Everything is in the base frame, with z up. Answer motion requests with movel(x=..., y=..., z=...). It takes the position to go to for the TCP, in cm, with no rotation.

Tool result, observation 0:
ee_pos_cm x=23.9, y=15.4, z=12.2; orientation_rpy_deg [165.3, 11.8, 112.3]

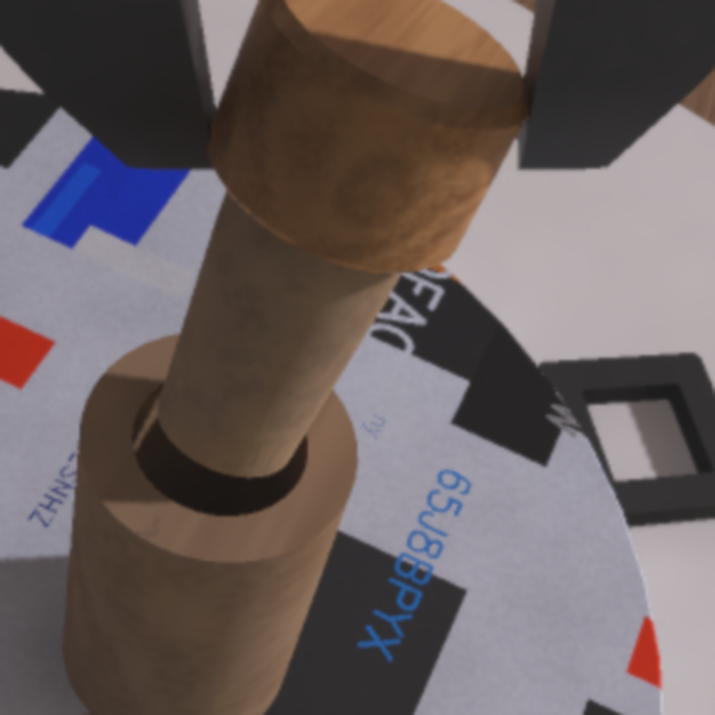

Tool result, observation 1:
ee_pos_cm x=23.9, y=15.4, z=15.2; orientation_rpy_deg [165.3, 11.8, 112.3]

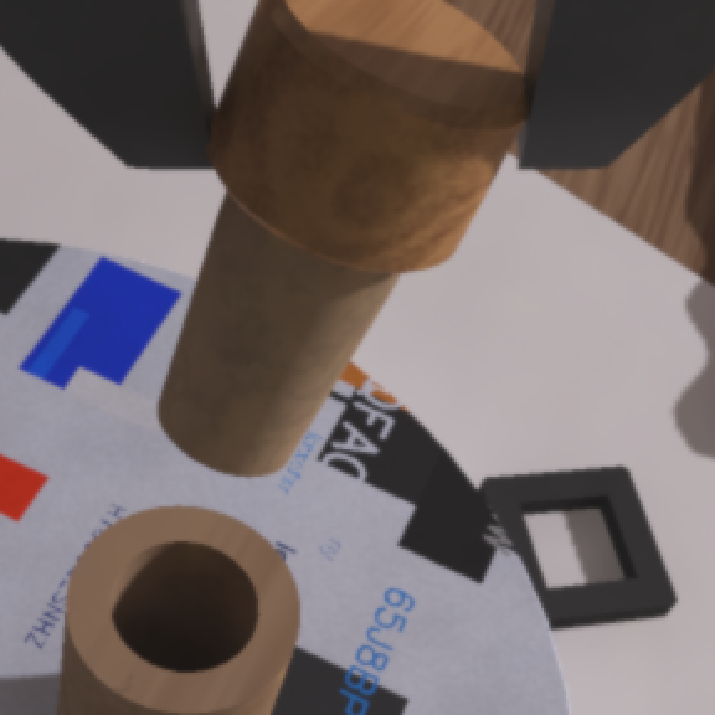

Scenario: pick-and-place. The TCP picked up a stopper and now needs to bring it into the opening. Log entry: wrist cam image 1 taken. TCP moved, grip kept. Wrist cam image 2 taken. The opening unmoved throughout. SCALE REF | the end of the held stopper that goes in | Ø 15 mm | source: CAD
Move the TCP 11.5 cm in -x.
movel(x=12.4, y=15.4, z=15.2)
